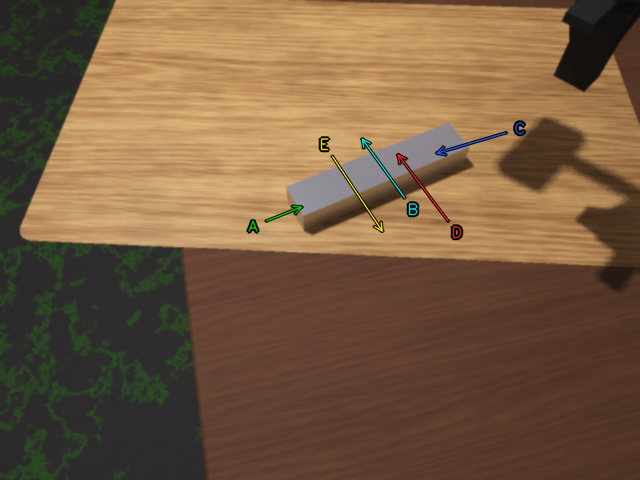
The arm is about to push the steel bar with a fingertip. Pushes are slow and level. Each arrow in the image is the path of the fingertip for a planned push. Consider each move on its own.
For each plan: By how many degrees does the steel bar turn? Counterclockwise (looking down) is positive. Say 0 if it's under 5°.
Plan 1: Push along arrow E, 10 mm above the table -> 48
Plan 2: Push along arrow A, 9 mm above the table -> 0
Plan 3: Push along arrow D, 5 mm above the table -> 29
